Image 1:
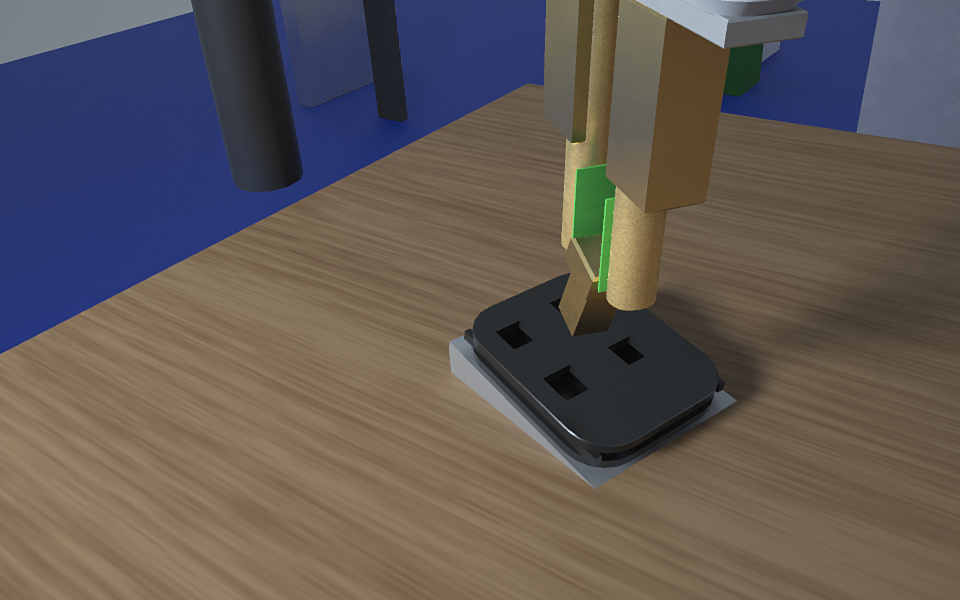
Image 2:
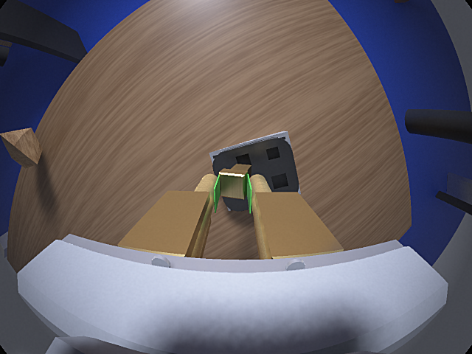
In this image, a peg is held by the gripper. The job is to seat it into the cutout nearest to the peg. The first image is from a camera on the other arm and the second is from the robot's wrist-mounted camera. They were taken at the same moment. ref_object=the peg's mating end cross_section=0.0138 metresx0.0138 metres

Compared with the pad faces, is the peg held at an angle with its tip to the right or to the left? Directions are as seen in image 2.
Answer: right
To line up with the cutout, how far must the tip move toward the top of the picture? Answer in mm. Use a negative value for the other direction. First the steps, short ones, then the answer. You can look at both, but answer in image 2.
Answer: Tip at [244, 171], cutout at [243, 161]
Gap along the axis ≈ 29.1 mm
Pushed straight in, it lands at [245, 164]
Its miss has a component of 2.7 px toward the bottom of the picture
Scale that way ≈ 0.92 px/mm
Offset = 2.7 / 0.92 = 2.9 mm
=> +2.9
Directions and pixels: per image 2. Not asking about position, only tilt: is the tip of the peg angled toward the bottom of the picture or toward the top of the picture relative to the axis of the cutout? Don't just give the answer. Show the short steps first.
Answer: Tip at [244, 171]
30 mm back along its center line: [233, 183]
If it were straight, that would be at [241, 182]
The difference has a component of 1.8 px toward the bottom of the picture
At about 1.26 px/mm, that's 1.8 / 1.26 = 1.4 mm
Its tail end leans asin(1.4 / 30) = 3° that way, so its tip points toward the top of the picture
=> up
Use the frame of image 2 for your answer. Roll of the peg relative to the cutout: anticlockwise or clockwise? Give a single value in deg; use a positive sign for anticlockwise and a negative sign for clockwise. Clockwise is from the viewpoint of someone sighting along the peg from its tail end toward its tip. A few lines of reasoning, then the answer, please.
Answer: Across its tip, its midline runs from [237, 170] to [250, 172]
Matched to the cutout, that would run from [237, 172] to [250, 170]
So it's rolled about 17° clockwise
=> -17
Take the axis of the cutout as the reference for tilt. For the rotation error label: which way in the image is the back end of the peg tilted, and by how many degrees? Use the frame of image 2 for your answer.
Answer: Left, 12°
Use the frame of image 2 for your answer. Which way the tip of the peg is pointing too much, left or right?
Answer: It points too much to the right.
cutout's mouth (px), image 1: [568, 382]
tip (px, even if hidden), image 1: [582, 320]
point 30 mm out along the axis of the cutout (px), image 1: [577, 323]
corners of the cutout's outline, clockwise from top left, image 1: [542, 378], [570, 364], [594, 385], [566, 401]
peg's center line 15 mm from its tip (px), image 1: [592, 293]
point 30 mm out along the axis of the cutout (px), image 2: [241, 168]
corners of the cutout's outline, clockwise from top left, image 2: [235, 156], [248, 153], [251, 166], [239, 169]
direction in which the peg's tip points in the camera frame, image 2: [0.30, -0.33, 0.89]
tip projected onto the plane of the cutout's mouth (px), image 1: [573, 376]
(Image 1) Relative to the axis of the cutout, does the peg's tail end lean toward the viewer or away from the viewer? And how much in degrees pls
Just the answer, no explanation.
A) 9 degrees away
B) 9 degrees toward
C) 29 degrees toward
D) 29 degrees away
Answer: B
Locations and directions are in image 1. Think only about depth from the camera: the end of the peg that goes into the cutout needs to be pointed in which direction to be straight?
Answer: Toward the camera
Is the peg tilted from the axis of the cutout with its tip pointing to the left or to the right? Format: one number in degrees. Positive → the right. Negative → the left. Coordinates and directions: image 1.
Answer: -8
